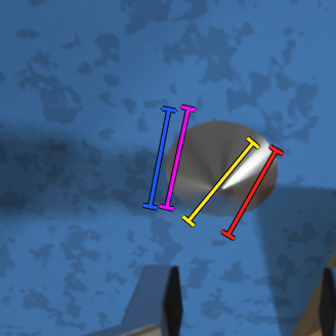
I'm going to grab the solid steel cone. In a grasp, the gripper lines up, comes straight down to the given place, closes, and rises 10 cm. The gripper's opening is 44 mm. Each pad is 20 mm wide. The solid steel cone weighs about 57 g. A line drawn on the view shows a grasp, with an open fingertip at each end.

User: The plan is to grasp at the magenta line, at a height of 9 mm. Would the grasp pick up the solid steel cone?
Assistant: No
